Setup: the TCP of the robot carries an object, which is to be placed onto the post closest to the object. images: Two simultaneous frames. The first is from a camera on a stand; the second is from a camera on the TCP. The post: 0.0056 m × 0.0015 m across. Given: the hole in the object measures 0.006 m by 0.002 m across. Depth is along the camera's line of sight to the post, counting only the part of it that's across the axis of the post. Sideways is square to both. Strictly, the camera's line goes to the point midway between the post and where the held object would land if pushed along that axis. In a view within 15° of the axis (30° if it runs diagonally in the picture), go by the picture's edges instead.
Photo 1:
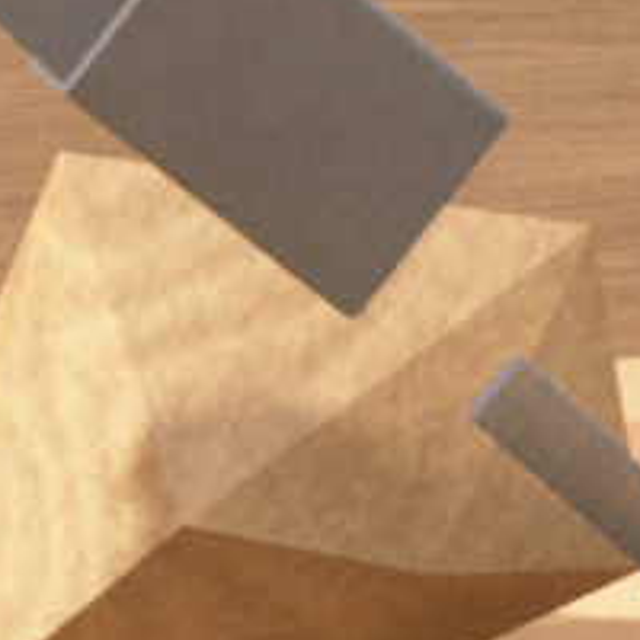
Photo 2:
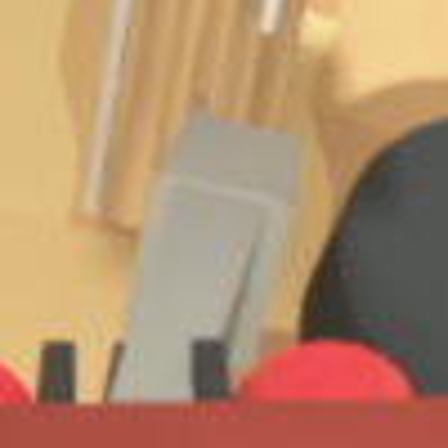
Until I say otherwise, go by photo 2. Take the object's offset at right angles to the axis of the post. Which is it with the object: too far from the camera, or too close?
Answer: Too close to the camera, 6 mm.
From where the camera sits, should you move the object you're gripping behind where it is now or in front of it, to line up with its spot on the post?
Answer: Behind
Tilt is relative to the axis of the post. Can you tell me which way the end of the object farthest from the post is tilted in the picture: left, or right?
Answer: Left
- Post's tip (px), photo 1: (493,386)
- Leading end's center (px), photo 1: (407,203)
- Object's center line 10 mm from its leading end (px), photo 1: (294,111)
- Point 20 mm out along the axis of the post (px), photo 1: (296,211)
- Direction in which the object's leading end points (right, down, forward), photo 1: [0.71, 0.54, 0.44]
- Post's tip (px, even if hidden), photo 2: (230,216)
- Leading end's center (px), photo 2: (228,199)
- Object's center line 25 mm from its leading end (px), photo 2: (202,274)
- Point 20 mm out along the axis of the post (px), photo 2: (247,271)
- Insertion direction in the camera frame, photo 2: [-0.05, -0.32, 0.95]
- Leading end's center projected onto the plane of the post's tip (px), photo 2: (219,168)
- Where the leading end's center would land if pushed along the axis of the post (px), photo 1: (529,314)
